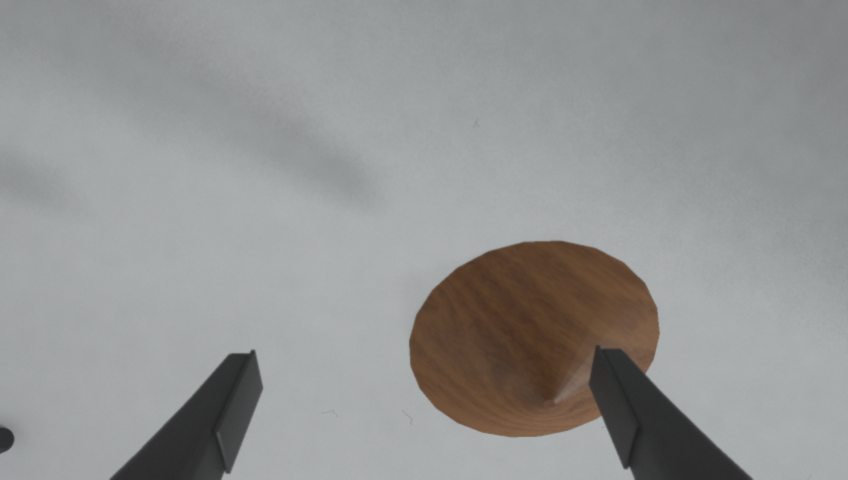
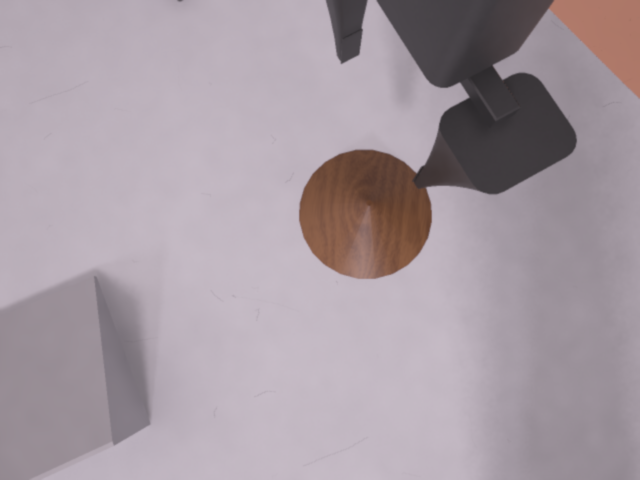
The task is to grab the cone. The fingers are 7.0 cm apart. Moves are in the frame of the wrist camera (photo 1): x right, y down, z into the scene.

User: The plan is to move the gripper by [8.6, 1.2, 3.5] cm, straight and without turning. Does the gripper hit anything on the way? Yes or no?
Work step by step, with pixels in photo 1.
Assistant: Path of the gripper's tip: [425, 366] to [731, 378]
Height above the table: 3.5 cm to 1.1 cm
After 6.7 cm, a finger hits the cone at [524, 393].
Answer: Yes
